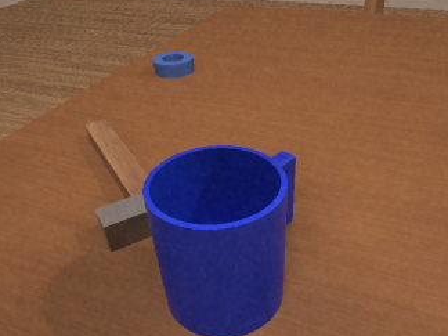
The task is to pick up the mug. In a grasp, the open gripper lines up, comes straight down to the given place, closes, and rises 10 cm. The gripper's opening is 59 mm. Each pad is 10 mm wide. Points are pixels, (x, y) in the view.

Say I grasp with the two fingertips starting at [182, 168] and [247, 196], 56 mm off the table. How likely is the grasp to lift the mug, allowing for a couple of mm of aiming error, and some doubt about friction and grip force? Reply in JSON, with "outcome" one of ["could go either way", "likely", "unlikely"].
{"outcome": "unlikely"}
